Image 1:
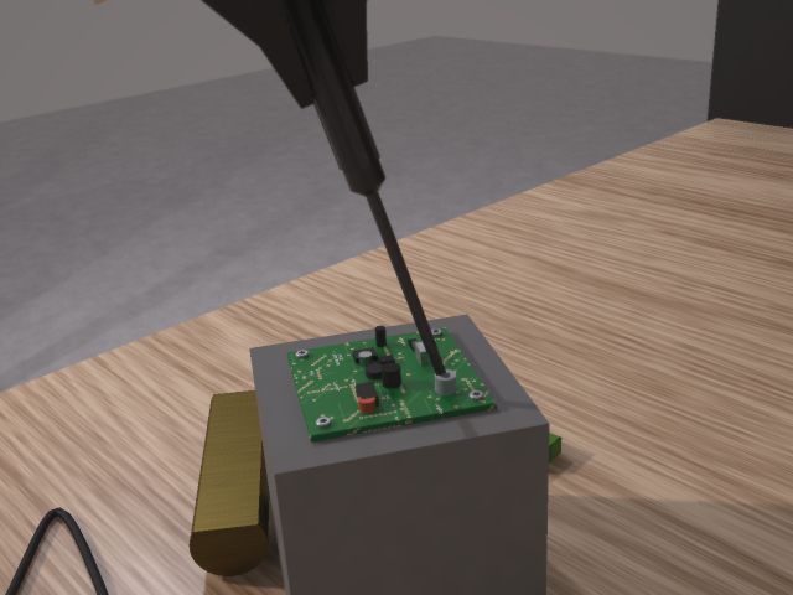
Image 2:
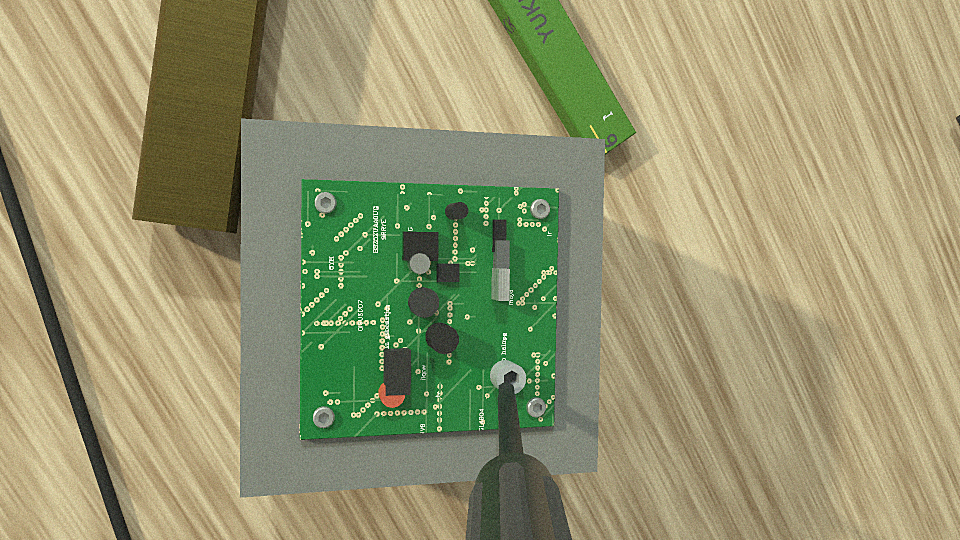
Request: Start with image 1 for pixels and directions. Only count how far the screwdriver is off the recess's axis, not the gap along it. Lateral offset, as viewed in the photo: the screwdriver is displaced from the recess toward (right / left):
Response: Left

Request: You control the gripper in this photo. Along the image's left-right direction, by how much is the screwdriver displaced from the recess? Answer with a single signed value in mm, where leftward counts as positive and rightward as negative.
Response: +2 mm

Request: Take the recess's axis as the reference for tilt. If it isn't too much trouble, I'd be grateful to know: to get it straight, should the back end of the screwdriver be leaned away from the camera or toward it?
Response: Away

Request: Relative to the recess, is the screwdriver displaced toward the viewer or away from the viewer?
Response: Toward the viewer

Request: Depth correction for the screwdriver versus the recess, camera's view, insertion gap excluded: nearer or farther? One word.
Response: farther

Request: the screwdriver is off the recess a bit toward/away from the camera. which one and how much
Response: toward, 3 mm

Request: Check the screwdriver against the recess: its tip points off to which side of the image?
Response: Right
